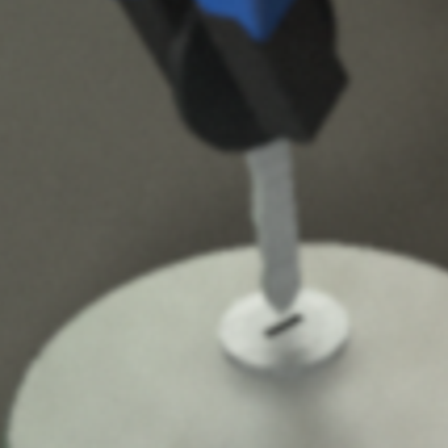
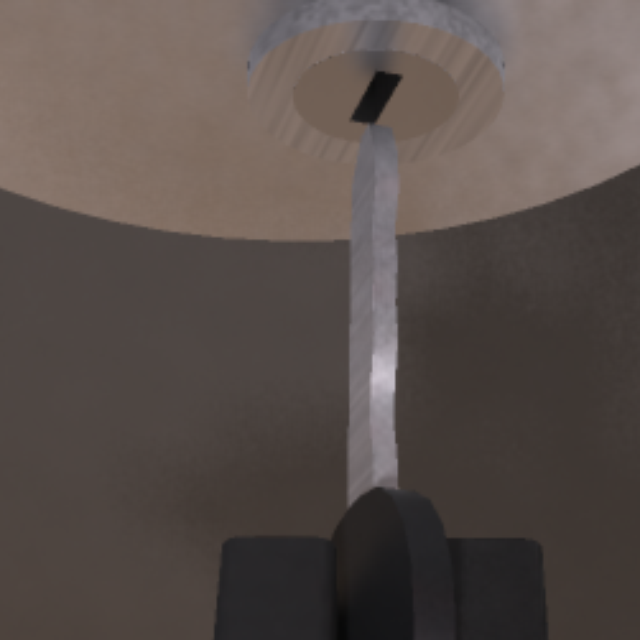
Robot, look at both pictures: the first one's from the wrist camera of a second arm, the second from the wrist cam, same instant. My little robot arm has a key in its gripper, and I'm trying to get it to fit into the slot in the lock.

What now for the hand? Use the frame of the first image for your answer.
It's lined up and straight, so push it straight in.
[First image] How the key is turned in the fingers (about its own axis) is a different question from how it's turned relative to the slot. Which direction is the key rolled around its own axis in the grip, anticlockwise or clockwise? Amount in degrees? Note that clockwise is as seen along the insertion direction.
18° clockwise
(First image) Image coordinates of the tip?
[282, 310]
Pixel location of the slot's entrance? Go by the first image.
[283, 325]
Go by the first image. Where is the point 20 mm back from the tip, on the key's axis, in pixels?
[270, 200]
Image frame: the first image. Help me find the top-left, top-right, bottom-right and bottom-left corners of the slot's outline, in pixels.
[260, 332], [298, 313], [306, 319], [269, 338]
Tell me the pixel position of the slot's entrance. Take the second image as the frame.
[375, 98]
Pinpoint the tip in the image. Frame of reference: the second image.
[376, 132]
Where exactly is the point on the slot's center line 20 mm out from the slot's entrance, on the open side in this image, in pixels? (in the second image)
[373, 338]
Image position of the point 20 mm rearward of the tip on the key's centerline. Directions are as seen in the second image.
[374, 374]
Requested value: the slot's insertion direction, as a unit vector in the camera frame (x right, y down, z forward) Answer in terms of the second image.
[0.01, -0.98, 0.21]
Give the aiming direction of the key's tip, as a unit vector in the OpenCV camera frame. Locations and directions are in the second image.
[0.01, -0.98, 0.21]
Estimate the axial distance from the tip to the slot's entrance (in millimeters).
2.9
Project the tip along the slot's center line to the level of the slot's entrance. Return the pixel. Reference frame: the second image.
[376, 98]
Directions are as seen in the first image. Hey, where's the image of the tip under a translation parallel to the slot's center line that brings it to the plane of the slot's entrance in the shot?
[283, 325]
